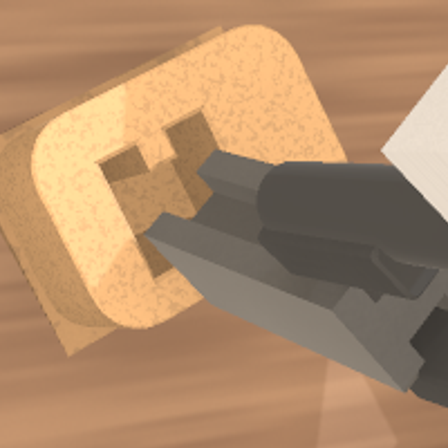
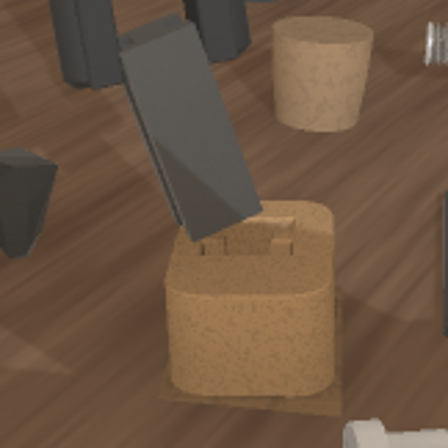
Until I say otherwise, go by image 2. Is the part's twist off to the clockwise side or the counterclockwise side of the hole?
counterclockwise

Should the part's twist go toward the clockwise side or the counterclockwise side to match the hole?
clockwise

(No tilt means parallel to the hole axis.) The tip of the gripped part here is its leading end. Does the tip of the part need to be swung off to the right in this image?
No.

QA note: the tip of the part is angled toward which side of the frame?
Right

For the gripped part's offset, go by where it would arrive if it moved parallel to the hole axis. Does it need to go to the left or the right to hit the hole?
right

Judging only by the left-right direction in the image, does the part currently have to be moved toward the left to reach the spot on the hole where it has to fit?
No
